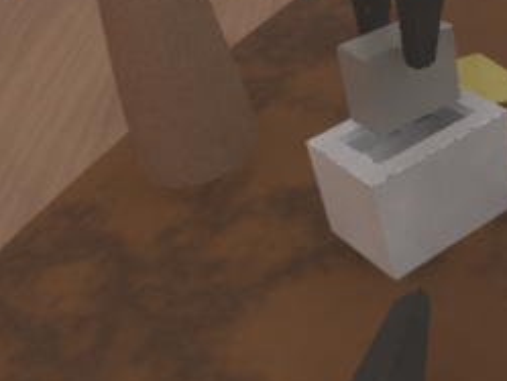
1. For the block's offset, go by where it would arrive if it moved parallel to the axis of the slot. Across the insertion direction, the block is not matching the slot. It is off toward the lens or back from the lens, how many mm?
Back from the lens, 4.7 mm.
